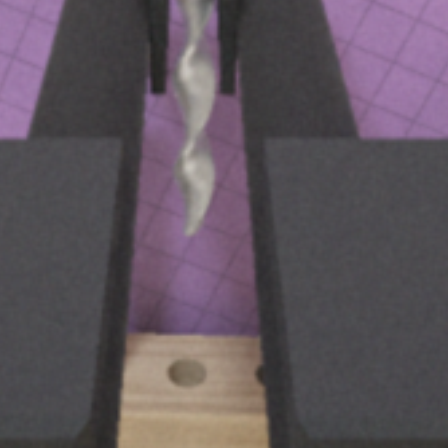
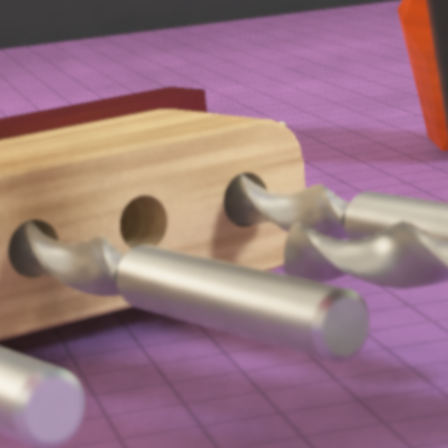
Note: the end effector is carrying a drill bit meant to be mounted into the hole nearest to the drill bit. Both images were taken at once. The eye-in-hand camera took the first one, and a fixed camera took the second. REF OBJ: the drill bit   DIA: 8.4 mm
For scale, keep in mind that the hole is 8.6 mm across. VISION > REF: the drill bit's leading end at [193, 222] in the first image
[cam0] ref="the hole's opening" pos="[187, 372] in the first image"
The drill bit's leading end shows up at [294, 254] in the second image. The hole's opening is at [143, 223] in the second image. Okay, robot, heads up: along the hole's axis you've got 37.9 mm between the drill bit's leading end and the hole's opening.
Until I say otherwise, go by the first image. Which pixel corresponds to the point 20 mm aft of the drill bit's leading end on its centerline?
[193, 141]
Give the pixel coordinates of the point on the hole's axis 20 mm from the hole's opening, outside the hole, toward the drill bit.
[190, 295]
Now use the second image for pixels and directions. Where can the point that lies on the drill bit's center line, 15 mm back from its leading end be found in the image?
[367, 254]
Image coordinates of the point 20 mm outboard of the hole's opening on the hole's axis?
[219, 238]
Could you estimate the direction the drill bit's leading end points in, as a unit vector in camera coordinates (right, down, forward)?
[-0.55, 0.05, 0.83]
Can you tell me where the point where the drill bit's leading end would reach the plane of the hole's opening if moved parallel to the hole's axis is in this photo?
[143, 223]
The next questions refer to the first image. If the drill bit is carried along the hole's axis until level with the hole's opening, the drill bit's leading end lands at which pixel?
[187, 372]
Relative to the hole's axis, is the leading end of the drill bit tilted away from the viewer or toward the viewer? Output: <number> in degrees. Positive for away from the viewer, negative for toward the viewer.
7
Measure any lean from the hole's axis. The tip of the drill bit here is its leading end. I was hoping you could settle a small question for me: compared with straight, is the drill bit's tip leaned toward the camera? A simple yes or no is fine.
No
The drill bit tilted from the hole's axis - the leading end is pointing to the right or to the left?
right
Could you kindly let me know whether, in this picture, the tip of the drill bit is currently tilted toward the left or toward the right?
The tip is tilted toward the right.
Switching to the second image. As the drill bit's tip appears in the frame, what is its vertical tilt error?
Tip tilted down
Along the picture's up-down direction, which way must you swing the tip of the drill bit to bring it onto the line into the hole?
Upward
